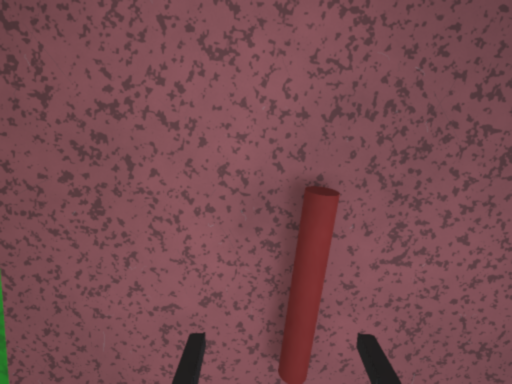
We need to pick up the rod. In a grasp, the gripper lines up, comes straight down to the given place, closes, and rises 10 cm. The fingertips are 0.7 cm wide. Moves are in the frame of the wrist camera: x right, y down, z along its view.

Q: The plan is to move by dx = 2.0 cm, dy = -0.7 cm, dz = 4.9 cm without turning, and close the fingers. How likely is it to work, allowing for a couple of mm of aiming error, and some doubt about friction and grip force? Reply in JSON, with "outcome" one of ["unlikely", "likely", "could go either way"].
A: {"outcome": "could go either way"}
